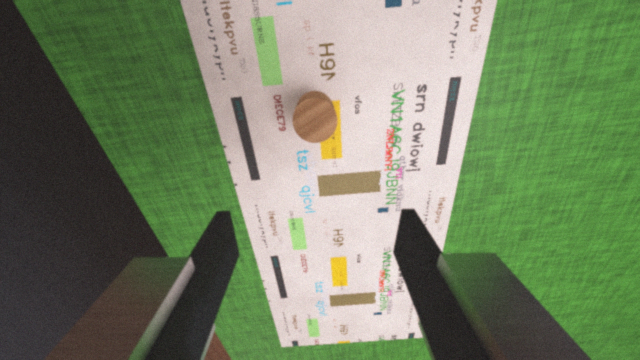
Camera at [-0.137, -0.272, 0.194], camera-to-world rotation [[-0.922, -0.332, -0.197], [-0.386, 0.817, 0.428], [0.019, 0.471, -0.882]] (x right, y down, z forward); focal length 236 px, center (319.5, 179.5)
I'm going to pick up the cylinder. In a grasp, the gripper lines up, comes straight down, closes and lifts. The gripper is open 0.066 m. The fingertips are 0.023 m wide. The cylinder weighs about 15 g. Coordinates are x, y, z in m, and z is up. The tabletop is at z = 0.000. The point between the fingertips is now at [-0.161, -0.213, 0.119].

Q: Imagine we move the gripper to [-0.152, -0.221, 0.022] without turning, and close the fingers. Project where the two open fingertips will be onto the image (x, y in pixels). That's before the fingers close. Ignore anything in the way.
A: [263, 134] and [352, 133]

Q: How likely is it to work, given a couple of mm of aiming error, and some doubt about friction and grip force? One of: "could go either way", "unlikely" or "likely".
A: likely
